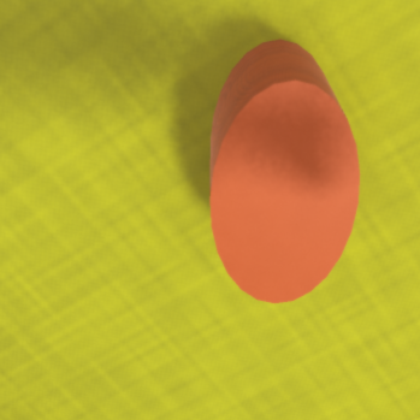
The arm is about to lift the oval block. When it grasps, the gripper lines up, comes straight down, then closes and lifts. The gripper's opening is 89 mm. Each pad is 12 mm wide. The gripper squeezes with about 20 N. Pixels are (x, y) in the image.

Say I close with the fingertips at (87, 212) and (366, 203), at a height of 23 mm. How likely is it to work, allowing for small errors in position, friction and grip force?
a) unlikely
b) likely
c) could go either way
b
